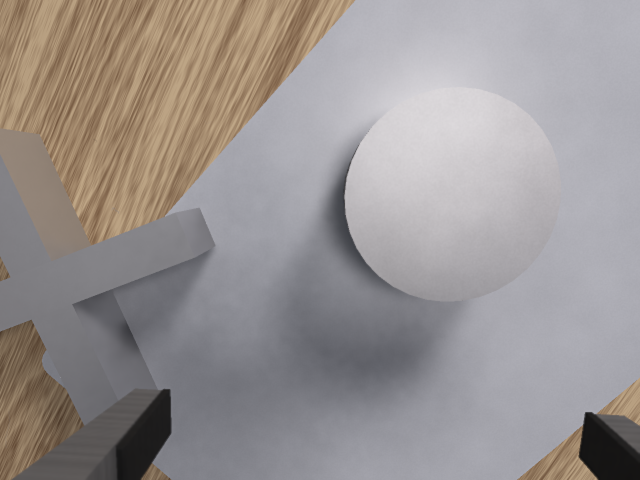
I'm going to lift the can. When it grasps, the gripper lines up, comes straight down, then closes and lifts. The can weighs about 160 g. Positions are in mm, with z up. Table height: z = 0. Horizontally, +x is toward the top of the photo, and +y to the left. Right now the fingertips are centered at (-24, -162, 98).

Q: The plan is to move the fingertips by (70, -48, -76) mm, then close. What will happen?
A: It's held firmly, and lifts cleanly.
